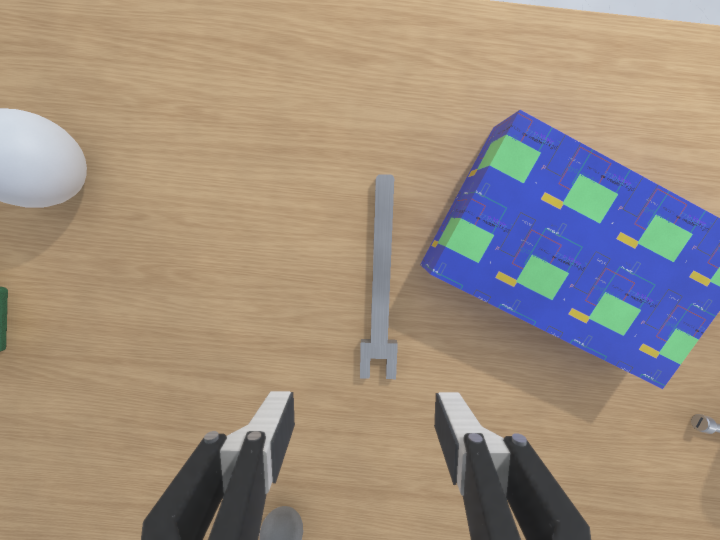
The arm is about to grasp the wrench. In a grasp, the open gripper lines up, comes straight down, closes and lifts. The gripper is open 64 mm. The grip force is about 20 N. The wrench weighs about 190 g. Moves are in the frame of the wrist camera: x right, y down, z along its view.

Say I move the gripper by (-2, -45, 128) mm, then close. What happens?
It's held firmly, and lifts cleanly.
